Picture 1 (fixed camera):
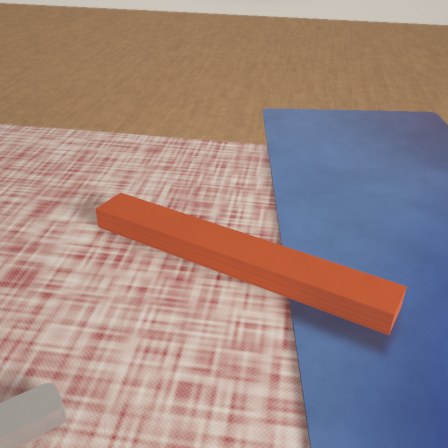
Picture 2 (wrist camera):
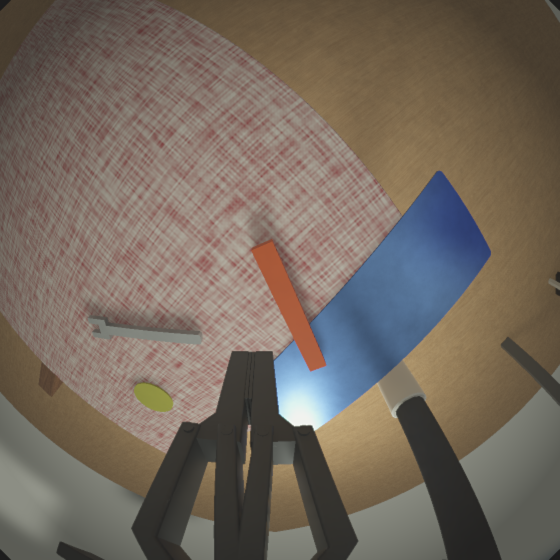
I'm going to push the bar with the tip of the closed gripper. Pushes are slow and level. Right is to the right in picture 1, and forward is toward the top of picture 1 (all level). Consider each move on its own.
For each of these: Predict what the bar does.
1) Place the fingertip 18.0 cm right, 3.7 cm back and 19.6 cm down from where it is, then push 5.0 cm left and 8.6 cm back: It slides, and turns clockwise by about 30° (seen from above).
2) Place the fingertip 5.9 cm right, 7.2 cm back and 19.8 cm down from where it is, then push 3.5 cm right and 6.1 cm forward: It slides, and turns clockwise by about 25° (seen from above).
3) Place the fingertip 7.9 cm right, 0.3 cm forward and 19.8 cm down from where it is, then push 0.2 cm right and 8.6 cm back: It slides, and turns counterclockwise by about 20° (seen from above).
